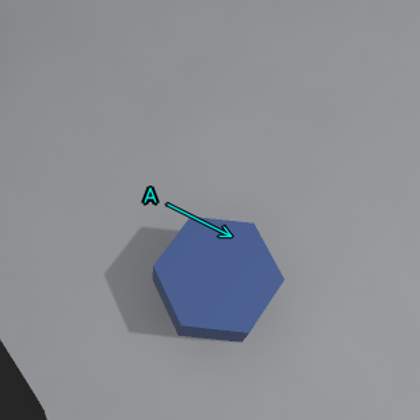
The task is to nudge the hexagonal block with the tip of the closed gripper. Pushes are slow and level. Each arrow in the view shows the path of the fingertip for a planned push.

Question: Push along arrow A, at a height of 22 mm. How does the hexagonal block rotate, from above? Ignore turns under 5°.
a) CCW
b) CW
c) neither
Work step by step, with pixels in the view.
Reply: The push goes from (167, 204) to (231, 236).
In the view, it goes mostly right.
The center of mass is at (216, 279). Projected to the push's height, it's at (217, 275).
The push's line passes above the center of mass.
Pushing right, above the center of mass, turns it clockwise.
Answer: b
